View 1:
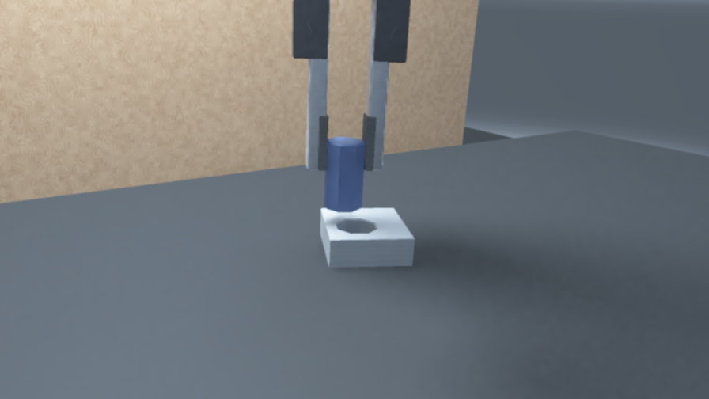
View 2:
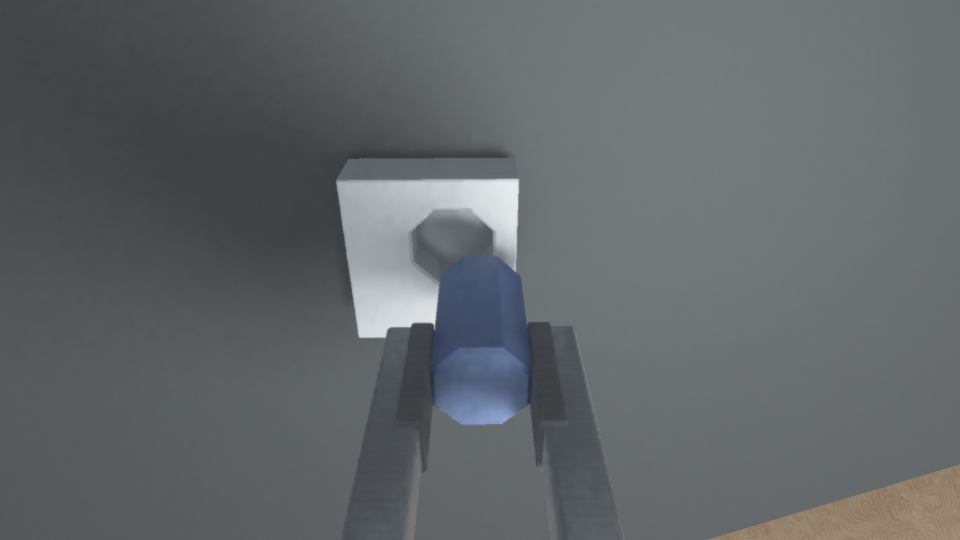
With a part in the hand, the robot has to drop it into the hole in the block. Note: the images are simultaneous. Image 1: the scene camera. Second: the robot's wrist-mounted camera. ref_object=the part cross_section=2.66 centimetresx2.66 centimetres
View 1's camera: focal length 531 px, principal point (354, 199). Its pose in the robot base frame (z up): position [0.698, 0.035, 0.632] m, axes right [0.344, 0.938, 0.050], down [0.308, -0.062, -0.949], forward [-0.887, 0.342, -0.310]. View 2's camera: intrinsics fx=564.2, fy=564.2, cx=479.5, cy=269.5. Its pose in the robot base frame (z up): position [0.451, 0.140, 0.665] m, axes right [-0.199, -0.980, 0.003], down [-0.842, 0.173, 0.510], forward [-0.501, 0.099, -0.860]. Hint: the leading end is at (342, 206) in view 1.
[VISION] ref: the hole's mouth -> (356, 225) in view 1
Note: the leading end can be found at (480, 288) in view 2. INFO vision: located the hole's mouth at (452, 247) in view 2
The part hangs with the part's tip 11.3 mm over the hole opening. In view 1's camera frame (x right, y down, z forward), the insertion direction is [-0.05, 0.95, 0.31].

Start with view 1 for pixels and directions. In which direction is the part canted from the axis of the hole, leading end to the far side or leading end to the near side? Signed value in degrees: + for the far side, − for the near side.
0

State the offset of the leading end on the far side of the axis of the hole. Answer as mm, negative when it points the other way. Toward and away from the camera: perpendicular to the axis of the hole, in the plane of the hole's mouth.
7.9
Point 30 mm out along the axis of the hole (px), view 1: (358, 186)
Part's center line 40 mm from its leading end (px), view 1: (344, 153)
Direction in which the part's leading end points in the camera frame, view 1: [-0.05, 0.95, 0.31]
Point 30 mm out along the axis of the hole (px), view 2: (449, 295)
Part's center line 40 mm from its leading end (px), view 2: (481, 367)
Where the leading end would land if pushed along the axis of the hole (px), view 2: (480, 271)
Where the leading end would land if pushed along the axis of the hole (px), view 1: (341, 221)

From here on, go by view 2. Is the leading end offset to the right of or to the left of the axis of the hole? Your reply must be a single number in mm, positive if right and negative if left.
9.9

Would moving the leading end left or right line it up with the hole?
Left
